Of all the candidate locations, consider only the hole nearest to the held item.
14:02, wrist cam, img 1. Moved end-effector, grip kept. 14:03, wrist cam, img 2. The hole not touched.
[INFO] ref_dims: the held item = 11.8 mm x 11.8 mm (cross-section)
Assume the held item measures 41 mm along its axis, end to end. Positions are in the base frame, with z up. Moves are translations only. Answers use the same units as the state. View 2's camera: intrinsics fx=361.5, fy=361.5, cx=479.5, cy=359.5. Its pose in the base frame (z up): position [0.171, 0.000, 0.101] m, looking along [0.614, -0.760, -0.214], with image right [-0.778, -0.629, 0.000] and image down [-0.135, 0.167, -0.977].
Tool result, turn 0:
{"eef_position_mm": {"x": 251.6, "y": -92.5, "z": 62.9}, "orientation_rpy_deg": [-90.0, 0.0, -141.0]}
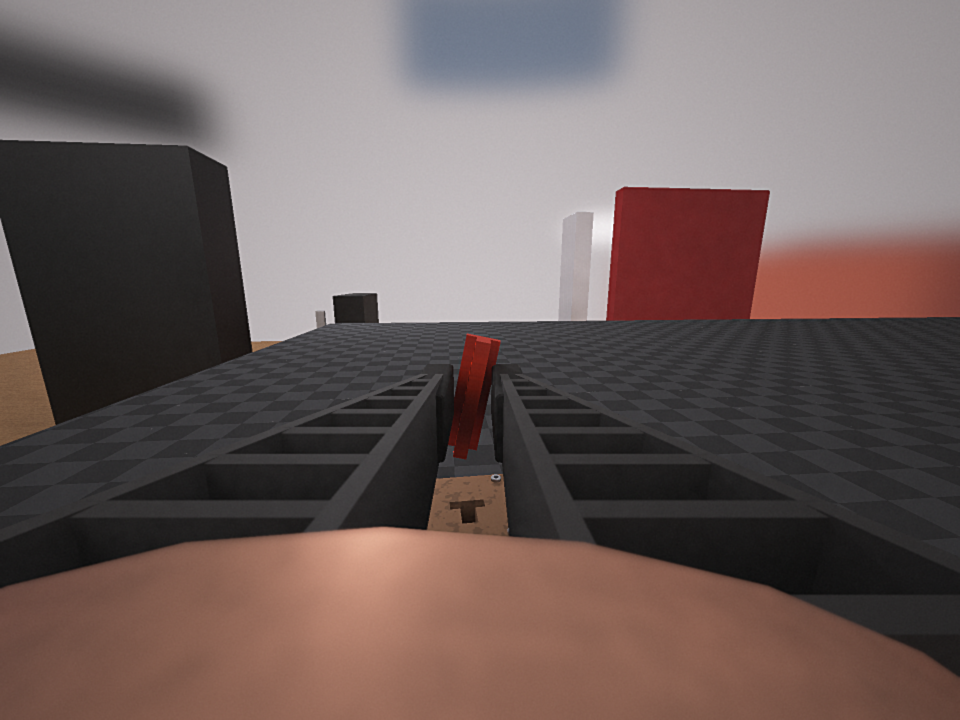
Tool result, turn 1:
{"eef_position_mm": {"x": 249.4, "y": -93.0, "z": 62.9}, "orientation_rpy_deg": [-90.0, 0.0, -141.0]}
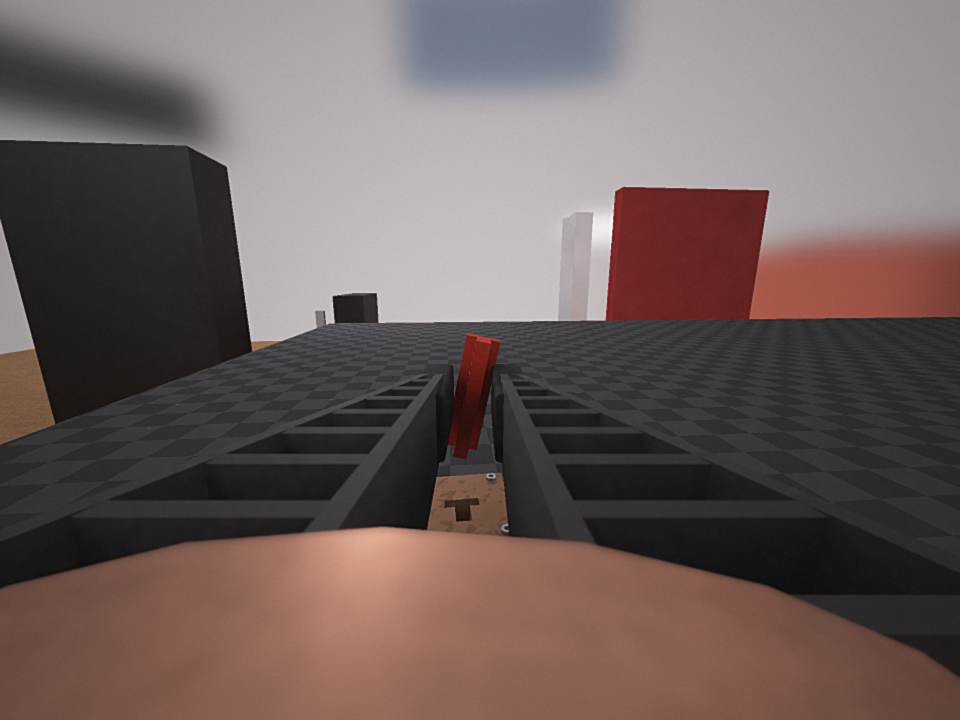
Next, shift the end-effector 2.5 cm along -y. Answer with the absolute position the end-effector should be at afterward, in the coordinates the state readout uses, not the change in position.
{"x": 249.4, "y": -118.0, "z": 62.9}
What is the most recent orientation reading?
[-90.0, 0.0, -141.0]
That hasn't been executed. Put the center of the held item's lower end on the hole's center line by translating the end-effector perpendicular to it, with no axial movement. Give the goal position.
{"x": 245.9, "y": -90.0, "z": 62.9}
